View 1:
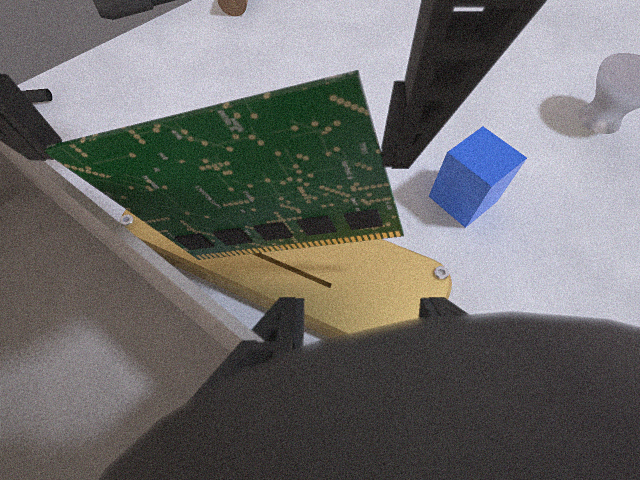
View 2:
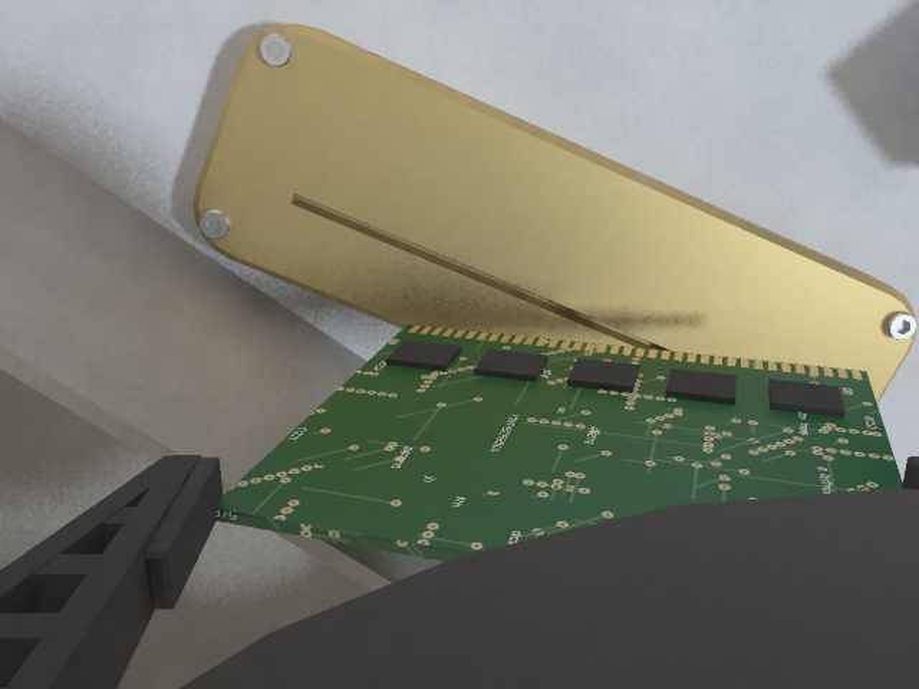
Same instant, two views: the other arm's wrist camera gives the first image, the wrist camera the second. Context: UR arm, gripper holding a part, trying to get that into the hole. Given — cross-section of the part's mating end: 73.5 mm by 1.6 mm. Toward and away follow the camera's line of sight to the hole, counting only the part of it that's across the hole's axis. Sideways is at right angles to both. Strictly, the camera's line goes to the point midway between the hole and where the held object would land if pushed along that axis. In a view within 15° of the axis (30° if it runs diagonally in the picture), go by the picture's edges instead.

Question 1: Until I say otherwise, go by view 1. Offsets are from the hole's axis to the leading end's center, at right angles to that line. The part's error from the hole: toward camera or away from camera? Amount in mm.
Toward camera, 13.5 mm.

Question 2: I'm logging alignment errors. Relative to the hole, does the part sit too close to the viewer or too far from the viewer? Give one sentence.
It sits too close to the viewer.

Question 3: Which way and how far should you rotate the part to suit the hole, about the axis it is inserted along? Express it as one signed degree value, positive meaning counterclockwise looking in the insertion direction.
-23°

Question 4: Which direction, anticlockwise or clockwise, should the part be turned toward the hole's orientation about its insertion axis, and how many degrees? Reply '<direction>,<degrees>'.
clockwise,23
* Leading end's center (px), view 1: [293, 247]
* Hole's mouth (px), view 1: [243, 247]
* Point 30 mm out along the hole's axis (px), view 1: [227, 203]
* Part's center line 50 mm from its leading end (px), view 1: [214, 155]
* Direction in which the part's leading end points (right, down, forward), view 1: [0.31, 0.43, 0.85]
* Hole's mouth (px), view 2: [490, 280]
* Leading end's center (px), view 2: [621, 350]
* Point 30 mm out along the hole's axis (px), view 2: [500, 332]
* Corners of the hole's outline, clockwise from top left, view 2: [301, 195], [671, 350], [666, 360], [297, 206]
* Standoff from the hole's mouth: 15.9 mm
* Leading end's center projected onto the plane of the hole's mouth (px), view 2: [604, 321]
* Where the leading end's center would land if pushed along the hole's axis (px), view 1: [295, 267]
